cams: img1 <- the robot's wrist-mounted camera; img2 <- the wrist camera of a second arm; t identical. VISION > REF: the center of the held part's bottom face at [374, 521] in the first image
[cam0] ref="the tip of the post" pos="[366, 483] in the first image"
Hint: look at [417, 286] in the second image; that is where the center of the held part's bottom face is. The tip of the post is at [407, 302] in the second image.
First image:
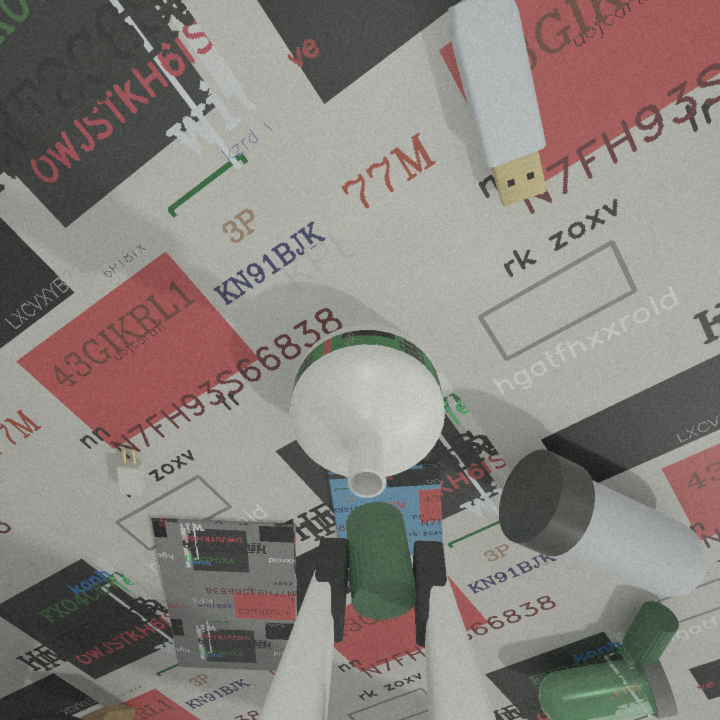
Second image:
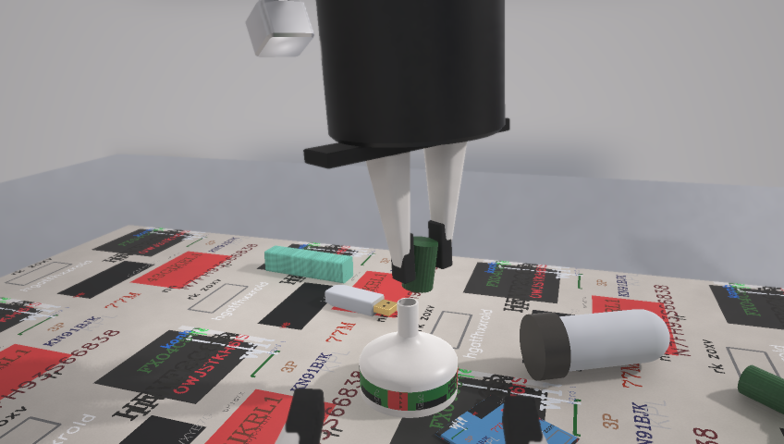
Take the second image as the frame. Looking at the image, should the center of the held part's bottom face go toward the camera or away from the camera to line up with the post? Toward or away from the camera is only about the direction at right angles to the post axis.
away
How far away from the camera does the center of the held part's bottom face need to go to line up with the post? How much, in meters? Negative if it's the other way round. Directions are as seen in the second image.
0.0022
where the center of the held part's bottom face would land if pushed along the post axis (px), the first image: [374, 496]
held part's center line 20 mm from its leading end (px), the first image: [383, 589]
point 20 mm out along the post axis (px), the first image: [366, 540]
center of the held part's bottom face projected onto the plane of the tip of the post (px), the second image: [417, 304]
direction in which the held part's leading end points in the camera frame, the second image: [-0.09, 0.96, 0.28]
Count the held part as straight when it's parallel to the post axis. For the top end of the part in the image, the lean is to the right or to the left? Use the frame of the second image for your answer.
right
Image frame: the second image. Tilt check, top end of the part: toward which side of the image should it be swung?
Left
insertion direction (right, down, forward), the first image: [0.01, -0.50, 0.87]
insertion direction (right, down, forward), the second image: [0.02, 0.96, 0.29]
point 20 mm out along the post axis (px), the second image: [407, 263]
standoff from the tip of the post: 0.0093 m
